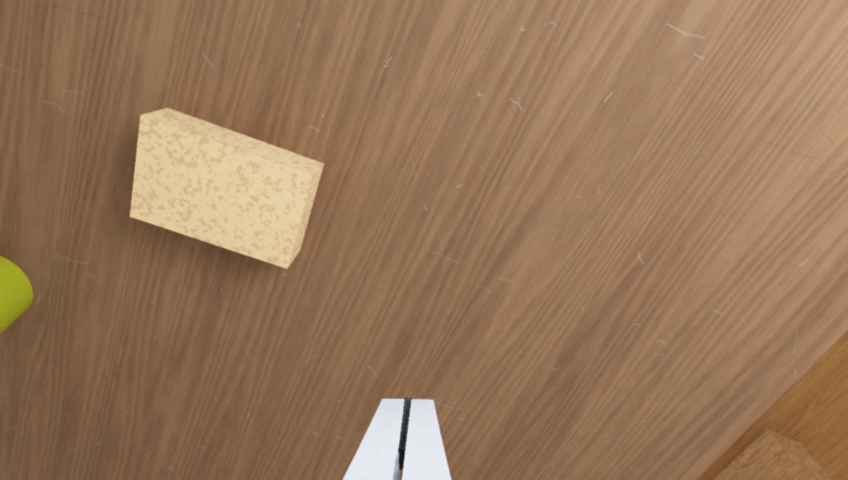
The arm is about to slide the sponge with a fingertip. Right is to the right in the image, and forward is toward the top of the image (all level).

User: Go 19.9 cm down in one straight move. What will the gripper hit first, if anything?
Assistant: Nothing
